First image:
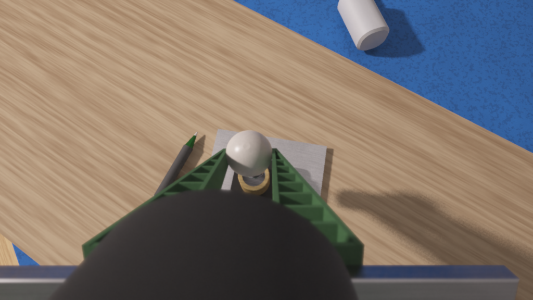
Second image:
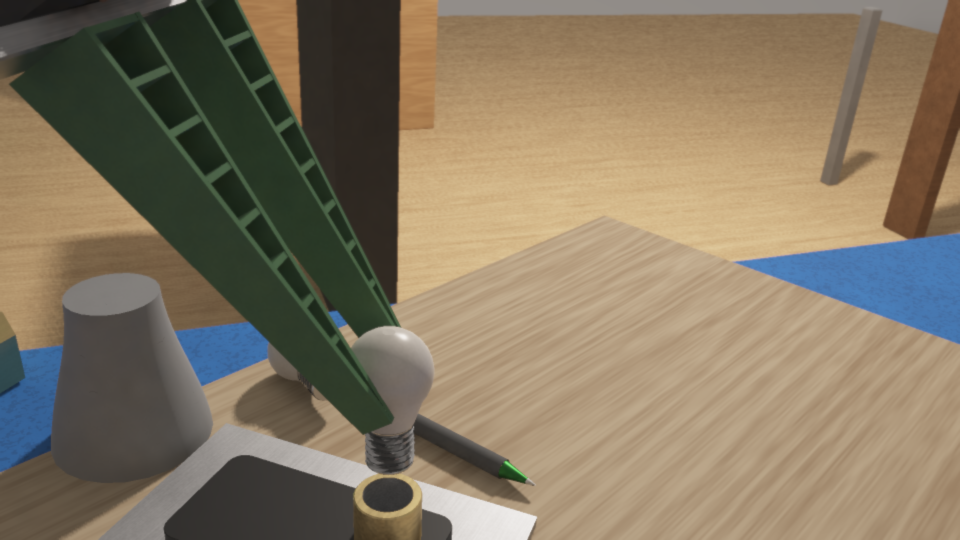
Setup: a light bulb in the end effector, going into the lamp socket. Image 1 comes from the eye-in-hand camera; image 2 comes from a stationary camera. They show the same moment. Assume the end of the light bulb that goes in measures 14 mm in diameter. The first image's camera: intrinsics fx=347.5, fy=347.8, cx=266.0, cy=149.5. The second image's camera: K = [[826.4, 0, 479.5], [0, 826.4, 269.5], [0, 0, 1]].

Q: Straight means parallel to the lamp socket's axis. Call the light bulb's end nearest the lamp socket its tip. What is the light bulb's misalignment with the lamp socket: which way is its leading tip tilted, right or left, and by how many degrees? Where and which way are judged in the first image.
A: Right, 2 degrees

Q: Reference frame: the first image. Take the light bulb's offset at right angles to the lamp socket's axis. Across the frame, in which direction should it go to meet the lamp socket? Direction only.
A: left

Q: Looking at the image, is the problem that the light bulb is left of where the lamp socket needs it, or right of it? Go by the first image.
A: It's right of it.

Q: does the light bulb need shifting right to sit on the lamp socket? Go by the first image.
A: no
